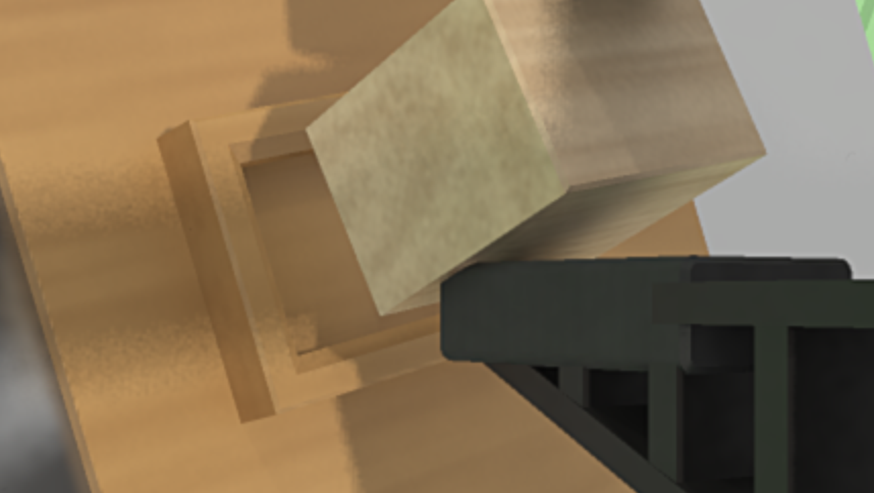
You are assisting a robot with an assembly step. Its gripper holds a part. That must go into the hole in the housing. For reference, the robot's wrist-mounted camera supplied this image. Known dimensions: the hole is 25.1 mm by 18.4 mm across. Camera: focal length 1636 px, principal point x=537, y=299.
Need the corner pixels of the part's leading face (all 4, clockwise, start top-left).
x=303, y=130, x=507, y=103, x=576, y=269, x=377, y=317

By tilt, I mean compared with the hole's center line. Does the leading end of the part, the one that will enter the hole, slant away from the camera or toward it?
toward

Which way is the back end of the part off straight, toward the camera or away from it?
Away from the camera, by 6°.

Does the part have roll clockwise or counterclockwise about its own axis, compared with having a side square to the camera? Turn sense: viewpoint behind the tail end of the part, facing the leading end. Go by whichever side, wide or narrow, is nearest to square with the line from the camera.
Clockwise

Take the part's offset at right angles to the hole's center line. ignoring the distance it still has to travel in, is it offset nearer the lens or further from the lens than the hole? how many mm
nearer the lens, 3.1 mm

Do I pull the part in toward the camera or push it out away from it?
Push it out away from the camera, 3.1 mm.

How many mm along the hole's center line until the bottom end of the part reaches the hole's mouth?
14.0 mm

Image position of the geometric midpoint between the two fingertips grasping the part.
x=520, y=130

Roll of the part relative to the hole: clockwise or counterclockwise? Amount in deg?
1 deg clockwise

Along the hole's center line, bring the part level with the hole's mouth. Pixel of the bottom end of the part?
x=361, y=236

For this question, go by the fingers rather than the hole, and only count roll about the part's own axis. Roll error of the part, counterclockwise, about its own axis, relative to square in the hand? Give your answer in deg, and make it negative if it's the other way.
11

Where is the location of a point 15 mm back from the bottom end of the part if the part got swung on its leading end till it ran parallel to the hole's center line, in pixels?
x=552, y=162

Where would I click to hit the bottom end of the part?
x=446, y=203

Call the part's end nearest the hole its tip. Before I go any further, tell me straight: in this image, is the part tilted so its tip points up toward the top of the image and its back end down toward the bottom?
No

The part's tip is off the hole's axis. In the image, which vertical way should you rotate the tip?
Up

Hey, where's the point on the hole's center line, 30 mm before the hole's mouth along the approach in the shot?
x=588, y=151

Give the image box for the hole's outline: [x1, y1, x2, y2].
[248, 116, 513, 353]
